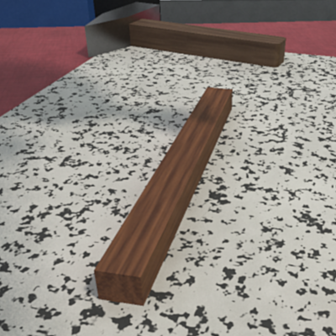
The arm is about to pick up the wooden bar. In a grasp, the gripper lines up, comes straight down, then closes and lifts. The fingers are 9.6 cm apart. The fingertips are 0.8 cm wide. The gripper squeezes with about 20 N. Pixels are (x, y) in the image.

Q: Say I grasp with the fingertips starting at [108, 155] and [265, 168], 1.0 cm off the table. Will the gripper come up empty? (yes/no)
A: no
